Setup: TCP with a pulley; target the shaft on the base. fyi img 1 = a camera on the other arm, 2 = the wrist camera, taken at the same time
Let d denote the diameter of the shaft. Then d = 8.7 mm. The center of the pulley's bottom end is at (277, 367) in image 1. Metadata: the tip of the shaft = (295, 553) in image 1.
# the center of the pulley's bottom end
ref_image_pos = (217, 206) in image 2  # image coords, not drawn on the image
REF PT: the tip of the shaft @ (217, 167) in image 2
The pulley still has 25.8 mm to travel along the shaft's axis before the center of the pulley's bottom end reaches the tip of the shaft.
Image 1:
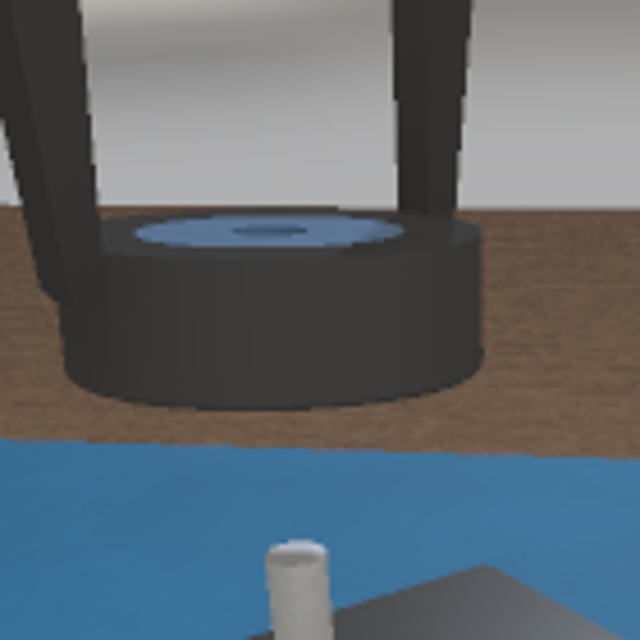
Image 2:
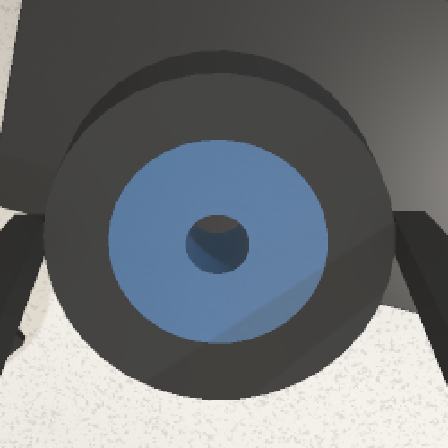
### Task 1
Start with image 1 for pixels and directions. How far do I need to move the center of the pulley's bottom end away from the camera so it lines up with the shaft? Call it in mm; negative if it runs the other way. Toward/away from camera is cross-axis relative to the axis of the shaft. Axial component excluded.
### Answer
-4
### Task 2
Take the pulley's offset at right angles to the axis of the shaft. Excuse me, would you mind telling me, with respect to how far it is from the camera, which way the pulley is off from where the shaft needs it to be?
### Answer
Too far from the camera
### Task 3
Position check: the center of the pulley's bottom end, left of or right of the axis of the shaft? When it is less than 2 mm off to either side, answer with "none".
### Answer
none
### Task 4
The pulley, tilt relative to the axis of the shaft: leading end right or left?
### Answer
left
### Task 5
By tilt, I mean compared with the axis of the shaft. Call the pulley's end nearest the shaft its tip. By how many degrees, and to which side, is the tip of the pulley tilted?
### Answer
3° to the left
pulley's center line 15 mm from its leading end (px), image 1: (271, 252)
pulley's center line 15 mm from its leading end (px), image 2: (217, 238)
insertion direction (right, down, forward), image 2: [0.16, -0.33, 0.93]
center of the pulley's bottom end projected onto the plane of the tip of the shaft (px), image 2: (229, 155)
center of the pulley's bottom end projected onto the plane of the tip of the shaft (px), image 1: (295, 543)
